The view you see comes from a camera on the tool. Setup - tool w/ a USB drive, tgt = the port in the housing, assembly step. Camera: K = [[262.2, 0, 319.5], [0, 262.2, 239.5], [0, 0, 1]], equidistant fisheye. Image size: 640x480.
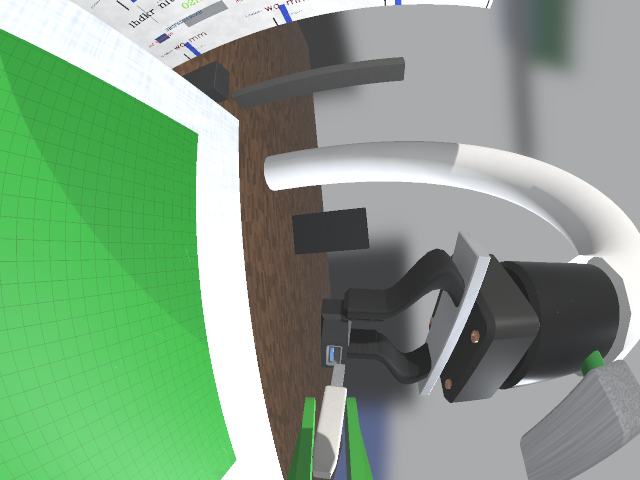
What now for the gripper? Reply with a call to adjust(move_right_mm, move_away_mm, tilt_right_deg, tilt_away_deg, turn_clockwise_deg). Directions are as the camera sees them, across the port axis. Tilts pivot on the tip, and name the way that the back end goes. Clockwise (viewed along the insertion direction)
adjust(-2.6, -6.0, 4, 2, 0)

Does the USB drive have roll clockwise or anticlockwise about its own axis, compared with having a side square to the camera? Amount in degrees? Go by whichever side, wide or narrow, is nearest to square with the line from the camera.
2° anticlockwise

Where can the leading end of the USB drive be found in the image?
[339, 371]

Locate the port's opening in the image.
[333, 356]

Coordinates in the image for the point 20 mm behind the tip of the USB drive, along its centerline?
[332, 412]

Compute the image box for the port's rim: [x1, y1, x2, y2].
[327, 346, 340, 365]

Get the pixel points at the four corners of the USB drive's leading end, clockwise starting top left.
[334, 363], [345, 364], [343, 380], [333, 378]

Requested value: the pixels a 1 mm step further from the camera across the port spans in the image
1.4

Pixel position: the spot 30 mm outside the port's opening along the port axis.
[328, 420]

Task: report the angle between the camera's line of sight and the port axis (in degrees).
52

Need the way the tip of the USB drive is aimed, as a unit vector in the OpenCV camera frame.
[0.16, -0.43, 0.89]

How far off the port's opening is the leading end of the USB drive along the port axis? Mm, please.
3.9 mm

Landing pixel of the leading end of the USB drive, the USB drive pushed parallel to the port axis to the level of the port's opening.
[339, 364]

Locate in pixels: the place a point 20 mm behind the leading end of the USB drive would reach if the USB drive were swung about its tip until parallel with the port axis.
[336, 413]

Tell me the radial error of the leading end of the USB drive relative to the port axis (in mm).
6.6
